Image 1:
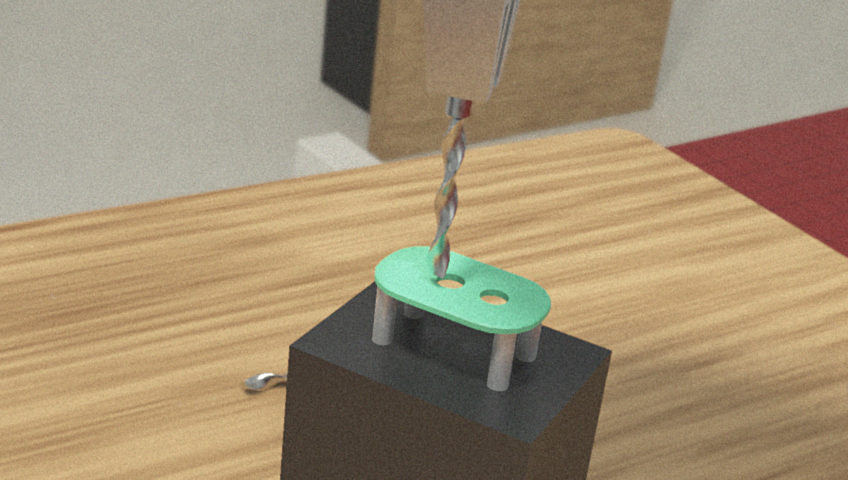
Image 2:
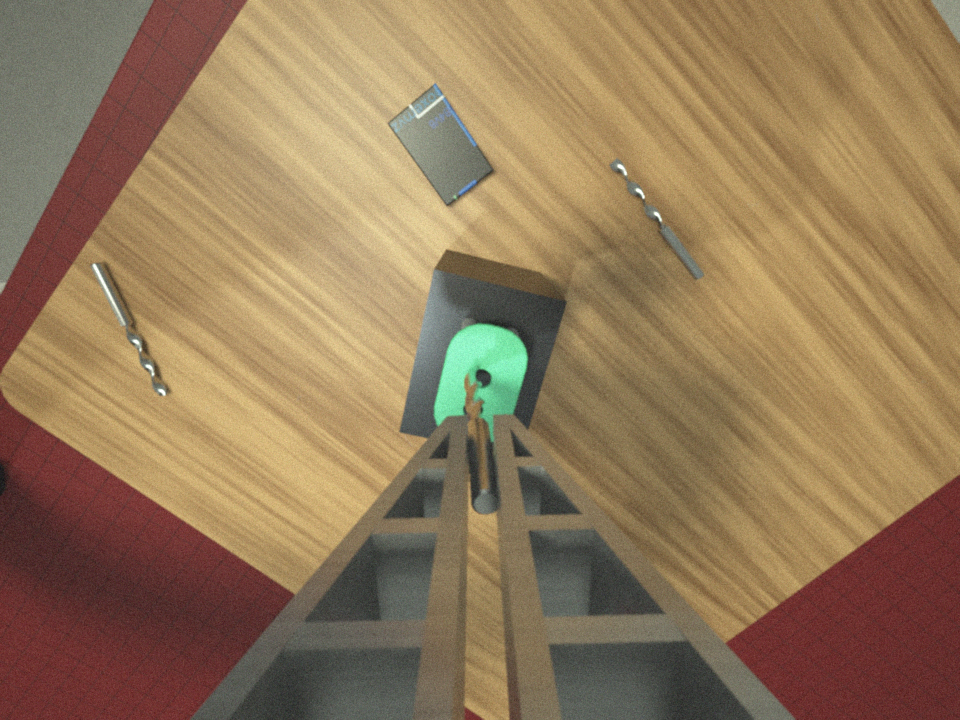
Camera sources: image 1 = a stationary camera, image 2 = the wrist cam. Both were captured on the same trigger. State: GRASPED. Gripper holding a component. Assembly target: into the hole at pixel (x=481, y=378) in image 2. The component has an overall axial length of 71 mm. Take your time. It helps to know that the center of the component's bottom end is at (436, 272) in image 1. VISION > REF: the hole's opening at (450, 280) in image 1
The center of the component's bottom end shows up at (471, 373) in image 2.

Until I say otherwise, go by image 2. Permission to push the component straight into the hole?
Not yet. Tilt the component's back end 3° to the left, pivoting on its leading end. Shift the component 3.1 mm to the right and 3.1 mm away from the viewer. Then push it straight in.
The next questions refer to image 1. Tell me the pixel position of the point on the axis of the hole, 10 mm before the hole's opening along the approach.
(455, 243)
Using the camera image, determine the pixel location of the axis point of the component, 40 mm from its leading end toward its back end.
(458, 111)
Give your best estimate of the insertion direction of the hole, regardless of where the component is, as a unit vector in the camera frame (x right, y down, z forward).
[-0.10, 0.88, 0.46]
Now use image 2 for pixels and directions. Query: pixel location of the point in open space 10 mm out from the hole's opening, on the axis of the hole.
(481, 390)
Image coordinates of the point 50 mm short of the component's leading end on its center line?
(480, 449)
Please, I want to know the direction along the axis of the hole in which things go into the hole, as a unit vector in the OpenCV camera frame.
[-0.01, -0.31, 0.95]
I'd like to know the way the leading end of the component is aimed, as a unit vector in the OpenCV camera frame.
[-0.05, -0.31, 0.95]
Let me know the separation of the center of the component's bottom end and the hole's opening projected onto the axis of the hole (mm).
3.0 mm
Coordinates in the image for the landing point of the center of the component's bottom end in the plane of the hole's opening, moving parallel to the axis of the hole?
(471, 370)
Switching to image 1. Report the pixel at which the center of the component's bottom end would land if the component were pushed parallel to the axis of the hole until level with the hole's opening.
(434, 284)
